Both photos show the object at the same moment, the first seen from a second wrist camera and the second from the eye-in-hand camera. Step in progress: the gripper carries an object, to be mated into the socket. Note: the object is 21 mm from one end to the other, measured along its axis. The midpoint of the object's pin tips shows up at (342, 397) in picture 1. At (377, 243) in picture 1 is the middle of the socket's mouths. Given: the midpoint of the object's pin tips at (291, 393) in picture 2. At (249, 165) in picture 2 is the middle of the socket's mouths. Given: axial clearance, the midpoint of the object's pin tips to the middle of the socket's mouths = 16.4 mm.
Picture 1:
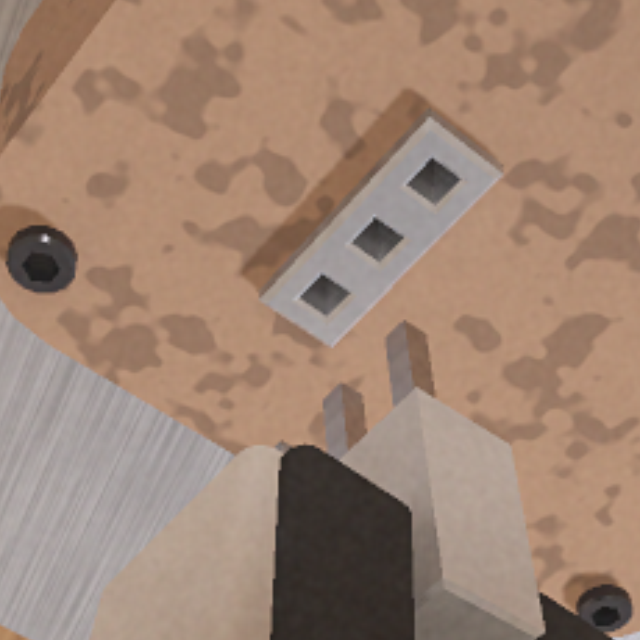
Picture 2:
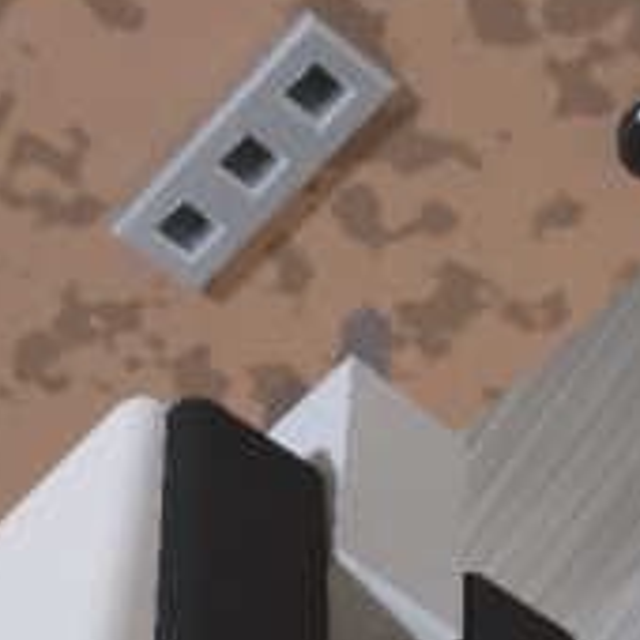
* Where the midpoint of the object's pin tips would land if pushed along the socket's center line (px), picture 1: (336, 220)
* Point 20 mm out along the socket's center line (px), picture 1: (391, 464)

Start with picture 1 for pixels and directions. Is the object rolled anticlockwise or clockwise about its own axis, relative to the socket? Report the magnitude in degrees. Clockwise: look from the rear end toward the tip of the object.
0 degrees
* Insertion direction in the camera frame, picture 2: [0.03, -0.73, 0.69]
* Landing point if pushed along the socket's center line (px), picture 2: (298, 194)

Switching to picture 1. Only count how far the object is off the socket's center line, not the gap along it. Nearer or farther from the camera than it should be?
nearer
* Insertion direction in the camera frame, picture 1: [-0.03, -0.76, 0.65]
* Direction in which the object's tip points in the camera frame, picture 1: [-0.07, -0.78, 0.62]
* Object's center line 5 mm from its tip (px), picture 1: (349, 462)
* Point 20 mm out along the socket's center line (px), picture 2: (232, 412)
